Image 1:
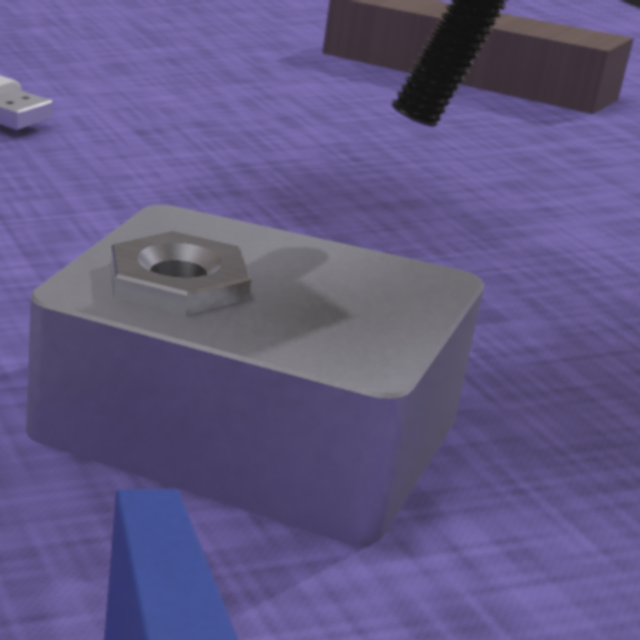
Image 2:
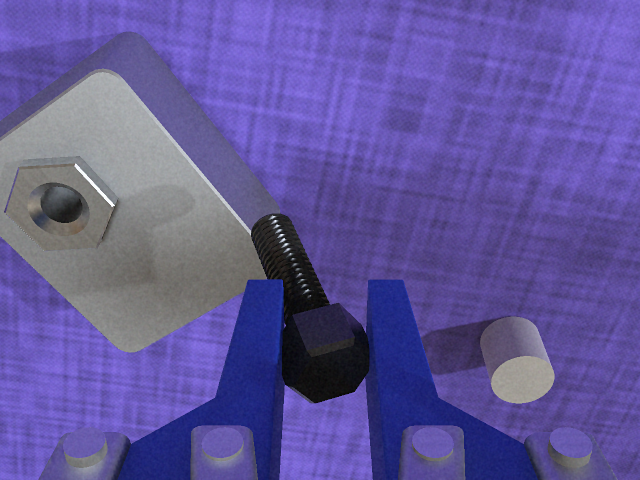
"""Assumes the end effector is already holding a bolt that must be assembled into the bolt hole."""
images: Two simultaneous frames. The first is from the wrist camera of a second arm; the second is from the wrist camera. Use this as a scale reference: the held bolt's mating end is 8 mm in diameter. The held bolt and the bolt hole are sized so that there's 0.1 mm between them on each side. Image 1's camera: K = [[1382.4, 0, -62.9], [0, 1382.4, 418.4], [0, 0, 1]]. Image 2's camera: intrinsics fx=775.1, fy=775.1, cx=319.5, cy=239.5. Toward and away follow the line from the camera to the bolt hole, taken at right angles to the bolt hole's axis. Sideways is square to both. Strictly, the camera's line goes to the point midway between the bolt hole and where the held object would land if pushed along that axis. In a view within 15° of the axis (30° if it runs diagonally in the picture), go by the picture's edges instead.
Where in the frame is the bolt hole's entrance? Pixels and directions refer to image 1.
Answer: [179, 259]
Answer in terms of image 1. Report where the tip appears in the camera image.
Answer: [413, 115]
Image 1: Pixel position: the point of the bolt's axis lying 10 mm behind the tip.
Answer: [448, 55]
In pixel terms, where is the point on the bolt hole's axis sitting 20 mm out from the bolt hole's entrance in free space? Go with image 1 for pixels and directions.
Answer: [192, 126]
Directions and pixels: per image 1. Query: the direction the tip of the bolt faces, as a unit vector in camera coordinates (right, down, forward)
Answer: [-0.34, 0.79, 0.50]
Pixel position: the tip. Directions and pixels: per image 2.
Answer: [271, 229]
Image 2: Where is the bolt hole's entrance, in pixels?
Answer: [58, 209]
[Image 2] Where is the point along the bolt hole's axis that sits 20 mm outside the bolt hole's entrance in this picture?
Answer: [25, 266]
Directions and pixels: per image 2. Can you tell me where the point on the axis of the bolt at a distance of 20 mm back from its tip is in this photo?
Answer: [304, 307]
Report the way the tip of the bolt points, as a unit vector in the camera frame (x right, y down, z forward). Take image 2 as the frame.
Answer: [-0.31, -0.63, 0.71]
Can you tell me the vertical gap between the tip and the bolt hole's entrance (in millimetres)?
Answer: 14.5
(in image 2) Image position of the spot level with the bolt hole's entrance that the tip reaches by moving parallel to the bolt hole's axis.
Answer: [275, 191]
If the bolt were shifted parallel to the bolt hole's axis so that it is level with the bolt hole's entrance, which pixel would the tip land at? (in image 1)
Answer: [397, 204]
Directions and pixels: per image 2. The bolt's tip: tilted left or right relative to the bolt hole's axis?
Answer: left
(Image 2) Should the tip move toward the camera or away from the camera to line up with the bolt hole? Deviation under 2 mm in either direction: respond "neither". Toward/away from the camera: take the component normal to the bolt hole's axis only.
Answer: away
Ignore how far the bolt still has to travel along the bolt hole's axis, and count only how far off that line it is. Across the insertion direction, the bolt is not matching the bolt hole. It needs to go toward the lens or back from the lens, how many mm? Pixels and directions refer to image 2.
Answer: Back from the lens, 20.0 mm.
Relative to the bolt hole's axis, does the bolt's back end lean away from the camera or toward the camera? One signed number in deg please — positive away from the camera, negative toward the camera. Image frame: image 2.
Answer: 2
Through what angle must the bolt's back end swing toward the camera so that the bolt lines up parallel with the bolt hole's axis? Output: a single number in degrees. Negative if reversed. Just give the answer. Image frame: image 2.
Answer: 2
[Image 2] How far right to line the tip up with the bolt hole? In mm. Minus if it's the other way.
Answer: -37.9
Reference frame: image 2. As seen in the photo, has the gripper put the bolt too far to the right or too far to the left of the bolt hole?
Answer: It has put it too far to the right.
